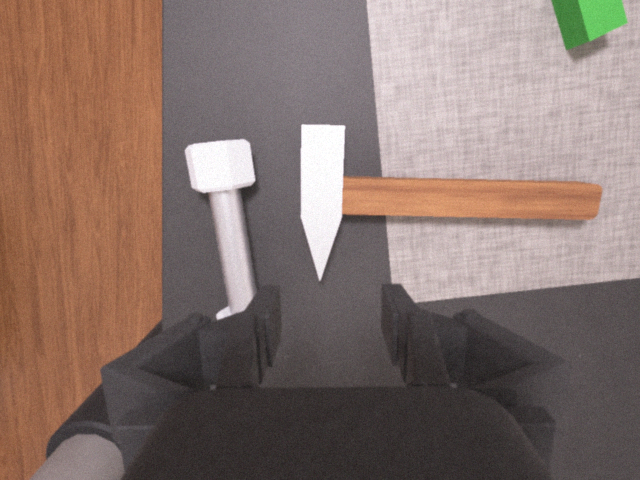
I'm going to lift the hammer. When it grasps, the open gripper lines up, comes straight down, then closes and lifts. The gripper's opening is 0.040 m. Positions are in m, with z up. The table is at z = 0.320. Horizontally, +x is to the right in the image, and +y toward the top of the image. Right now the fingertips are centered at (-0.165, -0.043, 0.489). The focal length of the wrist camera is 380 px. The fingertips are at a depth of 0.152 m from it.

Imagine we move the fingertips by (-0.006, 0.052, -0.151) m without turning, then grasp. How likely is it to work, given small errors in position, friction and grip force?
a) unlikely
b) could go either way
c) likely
c
